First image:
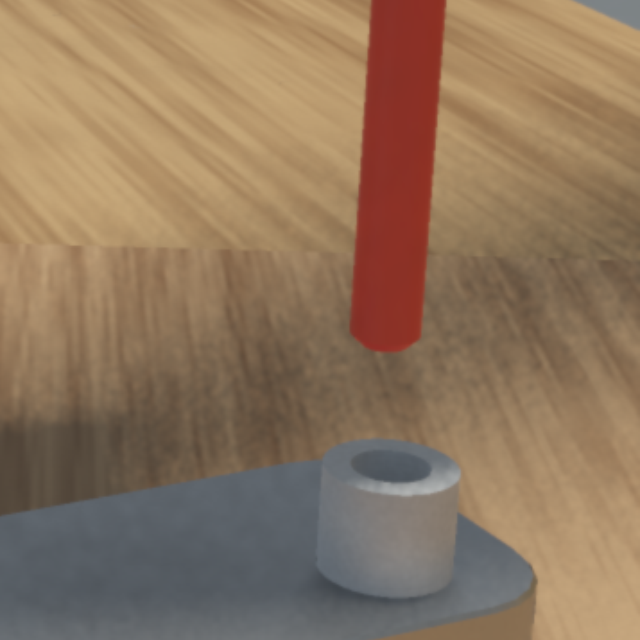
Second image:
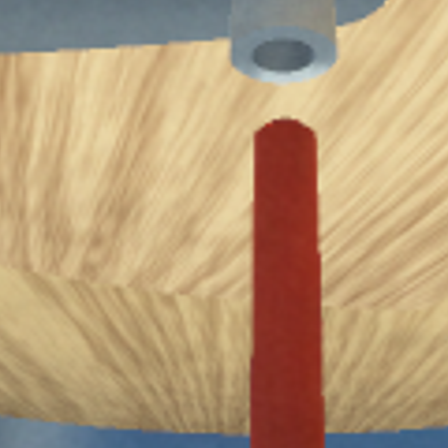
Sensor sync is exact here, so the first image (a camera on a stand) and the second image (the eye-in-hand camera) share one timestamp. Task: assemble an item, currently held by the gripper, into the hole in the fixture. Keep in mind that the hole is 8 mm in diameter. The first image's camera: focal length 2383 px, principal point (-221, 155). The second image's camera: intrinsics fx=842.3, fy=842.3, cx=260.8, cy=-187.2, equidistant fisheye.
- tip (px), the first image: (384, 344)
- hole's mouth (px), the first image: (391, 466)
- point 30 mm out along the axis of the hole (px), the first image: (411, 185)
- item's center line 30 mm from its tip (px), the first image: (404, 58)
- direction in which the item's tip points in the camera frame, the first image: [0.01, 0.95, 0.30]
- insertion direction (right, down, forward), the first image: [0.01, 0.95, 0.30]
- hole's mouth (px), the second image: (283, 56)
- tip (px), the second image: (285, 127)
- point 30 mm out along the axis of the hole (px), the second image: (285, 285)
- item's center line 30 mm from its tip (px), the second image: (287, 385)
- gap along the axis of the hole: 12 mm
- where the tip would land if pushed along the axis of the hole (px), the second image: (283, 41)
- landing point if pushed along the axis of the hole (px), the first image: (376, 452)

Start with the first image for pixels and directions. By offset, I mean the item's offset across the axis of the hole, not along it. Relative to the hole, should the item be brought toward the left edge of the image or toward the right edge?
It should be brought toward the right edge.

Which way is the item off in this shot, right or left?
It's off to the left.

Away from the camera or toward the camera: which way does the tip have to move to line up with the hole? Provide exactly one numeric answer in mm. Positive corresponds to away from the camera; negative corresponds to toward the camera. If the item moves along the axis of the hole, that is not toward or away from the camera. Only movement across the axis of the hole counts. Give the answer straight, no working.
-3

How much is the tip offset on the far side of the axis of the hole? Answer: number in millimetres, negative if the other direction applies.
3
